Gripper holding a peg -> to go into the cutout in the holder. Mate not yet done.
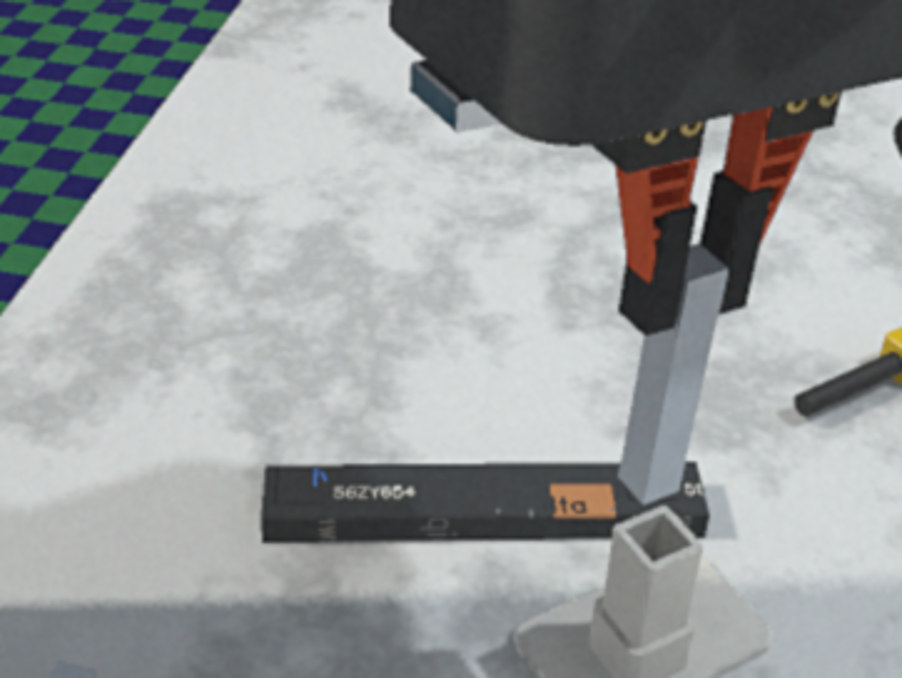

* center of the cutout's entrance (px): (658, 536)
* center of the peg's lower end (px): (648, 483)
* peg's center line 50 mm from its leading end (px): (683, 312)
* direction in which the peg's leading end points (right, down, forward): [-0.06, 0.79, 0.61]
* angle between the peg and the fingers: 3.3°
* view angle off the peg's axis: 46.2°
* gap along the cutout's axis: 18 mm
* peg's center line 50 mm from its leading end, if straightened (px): (676, 315)
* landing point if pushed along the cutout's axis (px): (639, 537)
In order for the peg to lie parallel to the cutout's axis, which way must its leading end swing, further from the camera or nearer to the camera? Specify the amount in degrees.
further, 1.6°
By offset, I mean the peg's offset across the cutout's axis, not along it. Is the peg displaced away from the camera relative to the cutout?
No
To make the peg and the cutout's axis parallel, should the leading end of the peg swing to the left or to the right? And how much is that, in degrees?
right, 1.5°
